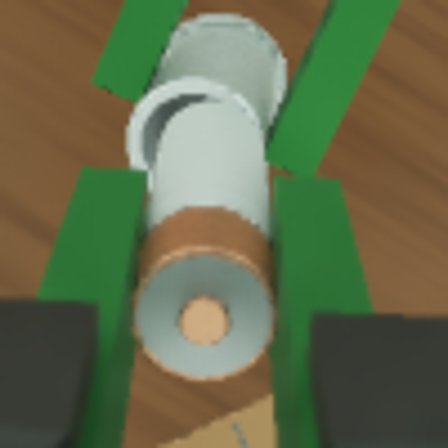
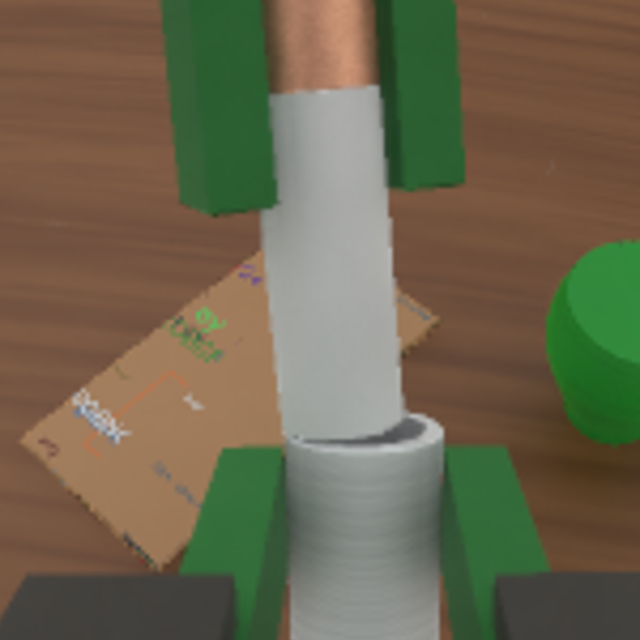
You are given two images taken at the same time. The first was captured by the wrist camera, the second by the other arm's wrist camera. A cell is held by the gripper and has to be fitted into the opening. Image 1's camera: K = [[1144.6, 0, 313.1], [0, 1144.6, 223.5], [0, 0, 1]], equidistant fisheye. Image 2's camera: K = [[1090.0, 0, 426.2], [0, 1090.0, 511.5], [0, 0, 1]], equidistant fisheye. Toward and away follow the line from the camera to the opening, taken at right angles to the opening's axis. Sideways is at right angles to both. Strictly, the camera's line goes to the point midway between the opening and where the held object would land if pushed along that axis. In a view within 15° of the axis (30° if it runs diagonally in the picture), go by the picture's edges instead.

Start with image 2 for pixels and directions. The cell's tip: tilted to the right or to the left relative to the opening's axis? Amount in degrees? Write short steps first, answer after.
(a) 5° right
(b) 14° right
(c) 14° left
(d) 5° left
Tip at [343, 422]
30 mm back along its center line: [320, 166]
If it were straight, that would be at [342, 165]
The difference has a component of 21.9 px to the left
At about 9.02 px/mm, that's 21.9 / 9.02 = 2.4 mm
Its tail end leans asin(2.4 / 30) = 5° that way, so its tip points to the right
Final answer: a
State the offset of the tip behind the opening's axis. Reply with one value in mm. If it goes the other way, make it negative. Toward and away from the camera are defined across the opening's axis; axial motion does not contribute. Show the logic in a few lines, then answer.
Image 2: tip at [343, 422], opening at [363, 427]
Image 1: tip at [211, 151], opening at [194, 145]
Let g be the gap along the axis, d the offset away from image 2's camera, and s the offset to the right in image 2
s ≈ -2.5 mm
In image 2 it looks 0.6 mm out along the axis: 0.96 g + 0.27 d = 0.6
In image 1 it looks -0.1 mm out along the axis: 0.35 g + 0.94 d - 0.05 s = -0.1
Solving: g = 0.8 mm, d = -0.5 mm
Final answer: -0.5
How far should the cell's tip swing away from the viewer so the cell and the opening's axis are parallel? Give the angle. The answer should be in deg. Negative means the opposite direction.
-3
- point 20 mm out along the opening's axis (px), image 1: [173, 199]
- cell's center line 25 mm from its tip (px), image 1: [208, 219]
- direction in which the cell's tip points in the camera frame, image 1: [-0.07, -0.38, 0.92]
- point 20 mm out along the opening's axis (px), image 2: [364, 258]
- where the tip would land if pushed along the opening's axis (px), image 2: [343, 429]
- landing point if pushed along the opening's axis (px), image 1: [212, 149]
